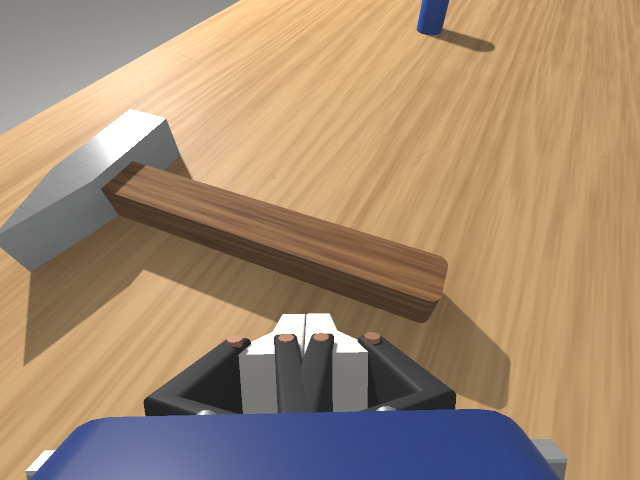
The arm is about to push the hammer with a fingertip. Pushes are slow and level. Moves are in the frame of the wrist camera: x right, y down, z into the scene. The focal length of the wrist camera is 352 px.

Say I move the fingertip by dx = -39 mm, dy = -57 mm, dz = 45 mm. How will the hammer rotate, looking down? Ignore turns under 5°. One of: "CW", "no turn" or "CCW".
CCW

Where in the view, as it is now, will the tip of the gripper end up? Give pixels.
(231, 198)

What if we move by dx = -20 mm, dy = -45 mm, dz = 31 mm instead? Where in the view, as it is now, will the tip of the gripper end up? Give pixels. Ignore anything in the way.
(266, 220)

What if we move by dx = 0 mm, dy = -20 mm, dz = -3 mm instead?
(306, 284)
